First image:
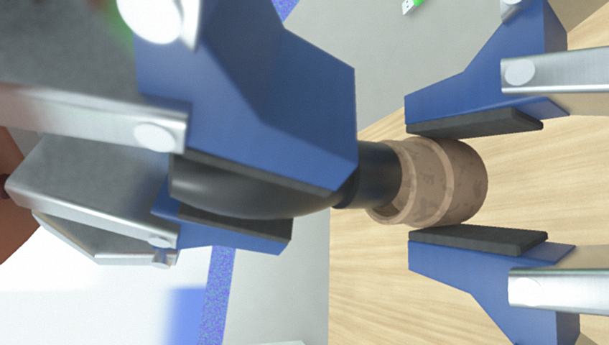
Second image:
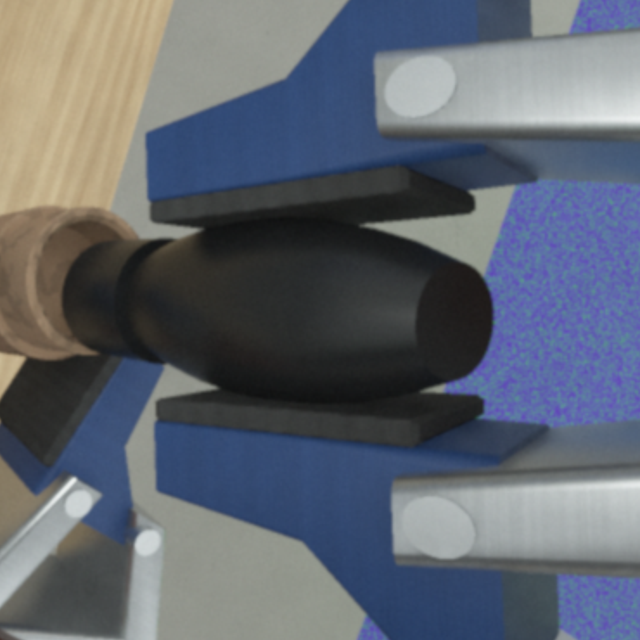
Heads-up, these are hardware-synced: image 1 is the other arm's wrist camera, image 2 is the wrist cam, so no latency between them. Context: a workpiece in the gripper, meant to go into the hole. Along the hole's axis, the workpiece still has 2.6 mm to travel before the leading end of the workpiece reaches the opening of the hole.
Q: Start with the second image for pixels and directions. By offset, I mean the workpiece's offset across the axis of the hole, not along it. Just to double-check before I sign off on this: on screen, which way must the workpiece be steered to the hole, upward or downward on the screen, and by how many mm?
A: Upward, 2.4 mm
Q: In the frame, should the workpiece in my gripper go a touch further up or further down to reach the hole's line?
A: up
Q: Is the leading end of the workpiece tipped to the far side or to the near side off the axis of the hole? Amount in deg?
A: 0 deg
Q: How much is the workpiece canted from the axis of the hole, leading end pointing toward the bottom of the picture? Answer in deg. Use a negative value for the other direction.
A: -3
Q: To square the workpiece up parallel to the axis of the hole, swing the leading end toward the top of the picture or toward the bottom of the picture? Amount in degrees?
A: down, 3 deg
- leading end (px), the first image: (378, 175)
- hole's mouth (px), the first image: (381, 182)
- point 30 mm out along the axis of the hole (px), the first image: (268, 183)
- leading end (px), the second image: (107, 297)
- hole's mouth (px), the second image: (92, 280)
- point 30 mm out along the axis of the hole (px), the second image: (262, 272)
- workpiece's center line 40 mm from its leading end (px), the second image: (385, 316)
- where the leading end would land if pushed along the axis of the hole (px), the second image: (95, 297)
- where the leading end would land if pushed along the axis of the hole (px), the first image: (386, 175)
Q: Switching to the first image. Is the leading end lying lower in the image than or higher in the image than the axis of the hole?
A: higher
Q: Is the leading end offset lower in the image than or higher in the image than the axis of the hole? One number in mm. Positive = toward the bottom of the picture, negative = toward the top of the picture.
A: -1.7
